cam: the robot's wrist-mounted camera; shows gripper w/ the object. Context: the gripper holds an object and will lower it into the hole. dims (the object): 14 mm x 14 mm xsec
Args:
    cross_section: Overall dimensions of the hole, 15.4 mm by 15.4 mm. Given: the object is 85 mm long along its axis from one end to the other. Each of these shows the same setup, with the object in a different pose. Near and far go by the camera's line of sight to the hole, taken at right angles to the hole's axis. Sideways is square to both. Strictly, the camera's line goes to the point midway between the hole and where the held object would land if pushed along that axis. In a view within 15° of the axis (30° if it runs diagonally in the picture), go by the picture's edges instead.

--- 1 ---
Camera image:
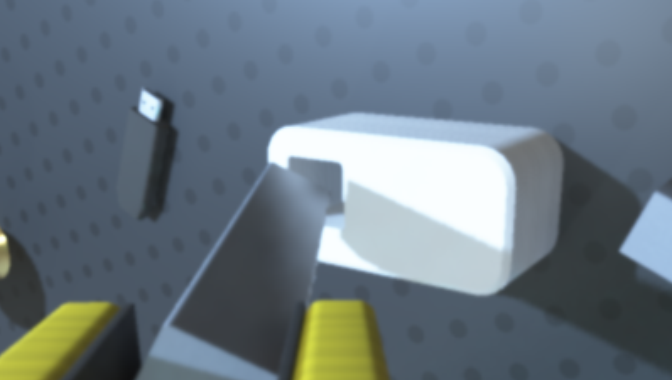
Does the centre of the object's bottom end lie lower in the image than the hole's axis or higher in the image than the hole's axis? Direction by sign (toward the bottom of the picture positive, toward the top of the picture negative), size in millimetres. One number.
1
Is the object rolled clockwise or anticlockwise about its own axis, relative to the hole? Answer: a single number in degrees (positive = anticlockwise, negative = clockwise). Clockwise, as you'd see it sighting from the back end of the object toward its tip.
-29
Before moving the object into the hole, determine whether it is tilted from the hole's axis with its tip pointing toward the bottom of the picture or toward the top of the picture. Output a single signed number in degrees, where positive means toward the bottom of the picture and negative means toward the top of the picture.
-11
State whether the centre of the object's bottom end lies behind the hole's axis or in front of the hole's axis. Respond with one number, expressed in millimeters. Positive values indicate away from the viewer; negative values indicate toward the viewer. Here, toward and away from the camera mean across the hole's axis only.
-2
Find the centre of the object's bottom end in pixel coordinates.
(286, 205)
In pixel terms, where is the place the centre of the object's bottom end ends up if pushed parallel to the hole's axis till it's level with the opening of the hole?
(322, 193)
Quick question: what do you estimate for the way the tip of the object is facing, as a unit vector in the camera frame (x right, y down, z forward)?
[-0.02, -0.33, 0.94]

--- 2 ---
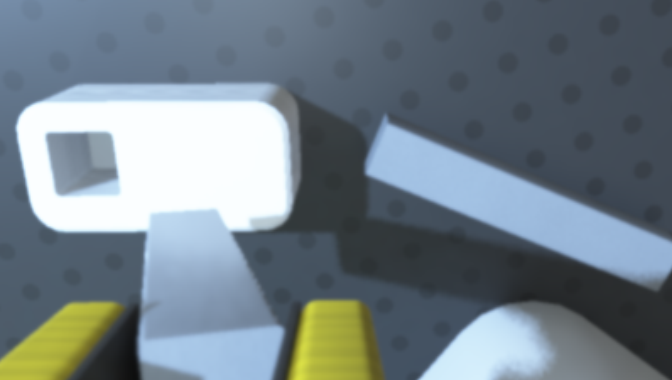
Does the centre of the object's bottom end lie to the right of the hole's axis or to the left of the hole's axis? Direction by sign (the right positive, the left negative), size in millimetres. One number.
27
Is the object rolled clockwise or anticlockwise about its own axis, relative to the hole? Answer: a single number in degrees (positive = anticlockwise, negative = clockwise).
0
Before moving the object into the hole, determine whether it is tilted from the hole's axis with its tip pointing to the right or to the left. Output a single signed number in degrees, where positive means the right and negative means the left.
-15
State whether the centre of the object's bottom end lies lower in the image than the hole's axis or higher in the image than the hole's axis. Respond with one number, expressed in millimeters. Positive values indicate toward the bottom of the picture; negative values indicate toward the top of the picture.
11
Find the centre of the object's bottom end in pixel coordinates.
(186, 243)
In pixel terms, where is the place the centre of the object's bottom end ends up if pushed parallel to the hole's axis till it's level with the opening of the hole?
(207, 209)
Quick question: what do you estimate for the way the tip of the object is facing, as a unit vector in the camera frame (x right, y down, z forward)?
[-0.28, -0.23, 0.93]

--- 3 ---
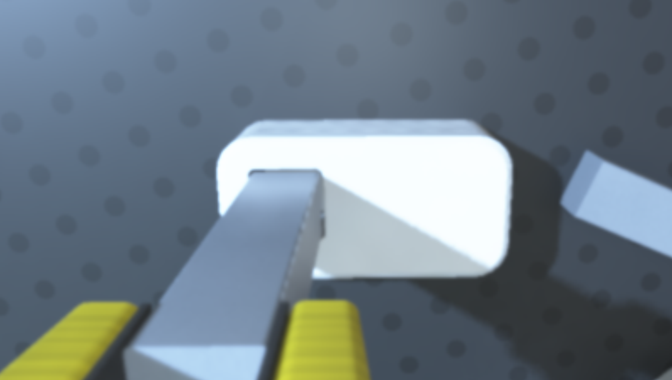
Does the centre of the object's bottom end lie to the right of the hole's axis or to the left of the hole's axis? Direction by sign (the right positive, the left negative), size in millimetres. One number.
0
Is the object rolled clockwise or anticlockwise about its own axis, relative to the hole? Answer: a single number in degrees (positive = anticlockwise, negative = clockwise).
0
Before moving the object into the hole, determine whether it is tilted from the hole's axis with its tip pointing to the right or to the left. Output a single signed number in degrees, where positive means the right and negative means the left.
0
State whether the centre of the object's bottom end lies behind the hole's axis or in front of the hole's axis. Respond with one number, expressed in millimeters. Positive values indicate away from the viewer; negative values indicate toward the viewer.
0
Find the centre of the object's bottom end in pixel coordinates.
(286, 205)
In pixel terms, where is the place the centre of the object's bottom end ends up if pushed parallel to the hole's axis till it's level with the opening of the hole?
(286, 205)
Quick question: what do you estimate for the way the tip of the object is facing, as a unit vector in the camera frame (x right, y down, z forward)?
[-0.02, -0.33, 0.94]

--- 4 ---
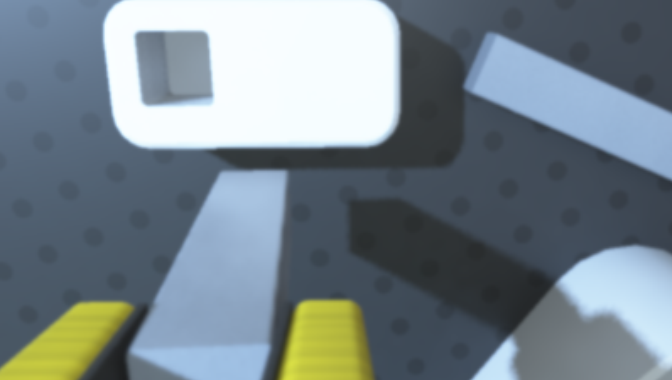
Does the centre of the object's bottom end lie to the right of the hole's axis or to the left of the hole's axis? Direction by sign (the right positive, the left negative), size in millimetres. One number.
17
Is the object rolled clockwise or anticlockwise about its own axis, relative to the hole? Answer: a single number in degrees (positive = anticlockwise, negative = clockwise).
0
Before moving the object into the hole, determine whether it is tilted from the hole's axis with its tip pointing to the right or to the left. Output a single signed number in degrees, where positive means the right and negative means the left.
-4
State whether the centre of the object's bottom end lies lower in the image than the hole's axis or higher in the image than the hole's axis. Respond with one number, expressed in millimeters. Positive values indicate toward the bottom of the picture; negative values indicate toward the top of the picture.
26
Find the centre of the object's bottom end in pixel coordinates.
(256, 204)
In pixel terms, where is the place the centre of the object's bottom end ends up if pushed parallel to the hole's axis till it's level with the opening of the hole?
(262, 192)
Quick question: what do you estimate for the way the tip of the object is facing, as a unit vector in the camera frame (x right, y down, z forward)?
[-0.10, -0.34, 0.94]
